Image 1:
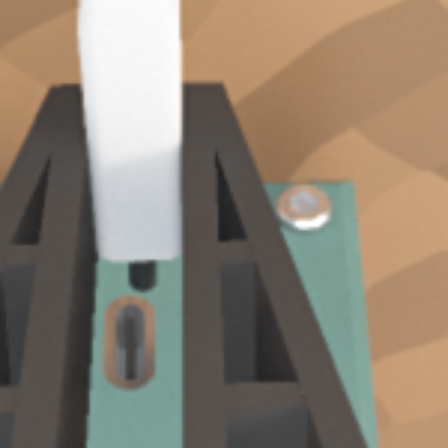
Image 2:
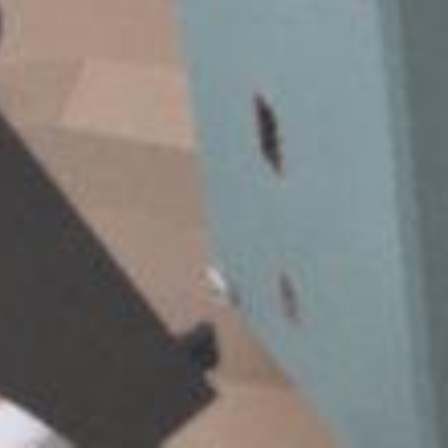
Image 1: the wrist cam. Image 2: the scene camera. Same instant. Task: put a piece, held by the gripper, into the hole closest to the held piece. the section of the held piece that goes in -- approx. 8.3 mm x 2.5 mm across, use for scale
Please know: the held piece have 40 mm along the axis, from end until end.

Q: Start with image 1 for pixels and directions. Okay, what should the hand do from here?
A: Move the piece 1.5 mm left and 2.4 mm towards the camera. Then slide it straight in.
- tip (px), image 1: (143, 256)
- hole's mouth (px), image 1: (129, 341)
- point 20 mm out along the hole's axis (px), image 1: (124, 206)
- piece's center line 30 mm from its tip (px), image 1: (130, 21)
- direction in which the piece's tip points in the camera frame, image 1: [0.03, 0.66, 0.75]
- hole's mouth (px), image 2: (288, 298)
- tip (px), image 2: (214, 341)
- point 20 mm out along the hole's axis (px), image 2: (143, 378)
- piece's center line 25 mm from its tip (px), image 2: (31, 445)
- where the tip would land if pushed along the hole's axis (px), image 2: (284, 303)
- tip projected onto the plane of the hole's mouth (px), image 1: (145, 320)

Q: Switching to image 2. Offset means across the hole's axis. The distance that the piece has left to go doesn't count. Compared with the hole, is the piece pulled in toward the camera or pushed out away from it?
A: Pushed out
